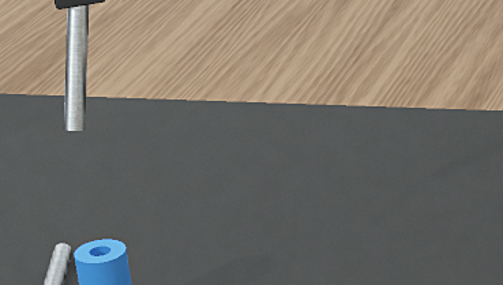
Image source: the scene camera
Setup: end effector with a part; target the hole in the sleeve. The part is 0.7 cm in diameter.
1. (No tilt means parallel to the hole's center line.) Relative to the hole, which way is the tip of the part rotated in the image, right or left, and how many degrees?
Left, 11 degrees
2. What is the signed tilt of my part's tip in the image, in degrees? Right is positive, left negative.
-11°
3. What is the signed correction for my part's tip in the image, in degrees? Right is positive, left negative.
11°
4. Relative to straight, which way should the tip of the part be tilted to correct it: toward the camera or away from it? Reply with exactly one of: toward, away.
away
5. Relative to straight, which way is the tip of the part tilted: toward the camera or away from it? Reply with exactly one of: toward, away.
toward
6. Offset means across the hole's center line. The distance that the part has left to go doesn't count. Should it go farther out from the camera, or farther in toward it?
Farther in toward the camera, 2.3 mm.
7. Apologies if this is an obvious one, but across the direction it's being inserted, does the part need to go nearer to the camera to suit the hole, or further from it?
nearer
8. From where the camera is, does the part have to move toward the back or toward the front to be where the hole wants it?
front
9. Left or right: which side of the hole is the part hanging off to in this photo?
left
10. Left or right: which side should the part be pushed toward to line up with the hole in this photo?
right
